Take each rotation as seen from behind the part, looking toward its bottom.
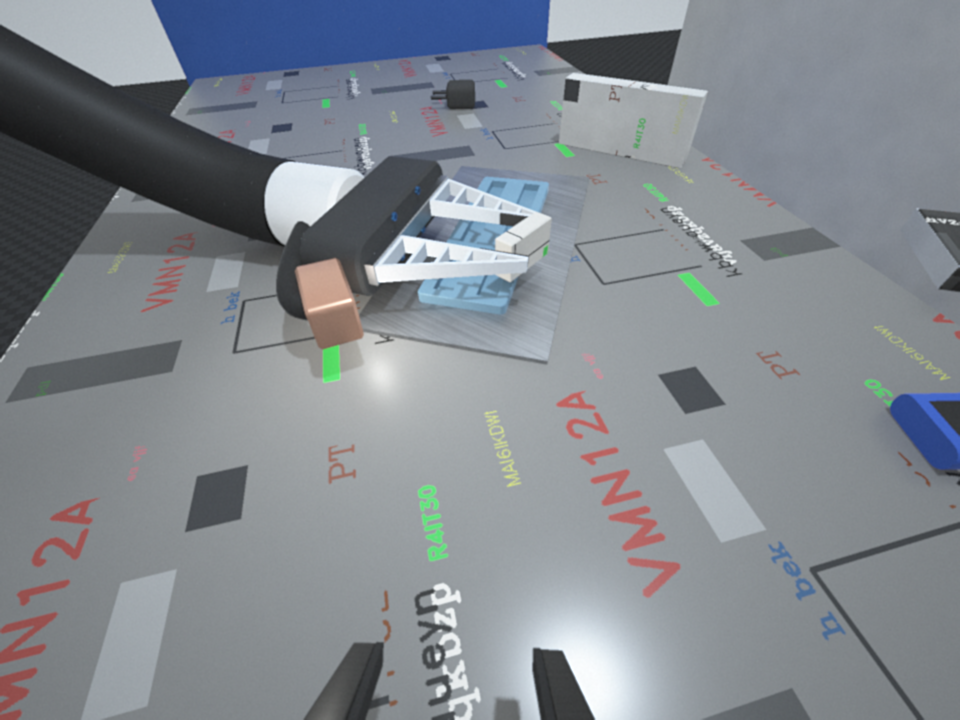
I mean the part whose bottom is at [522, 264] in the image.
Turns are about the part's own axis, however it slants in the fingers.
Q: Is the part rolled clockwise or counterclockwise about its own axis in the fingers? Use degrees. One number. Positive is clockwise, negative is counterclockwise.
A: 23
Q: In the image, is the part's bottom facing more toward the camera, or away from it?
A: away
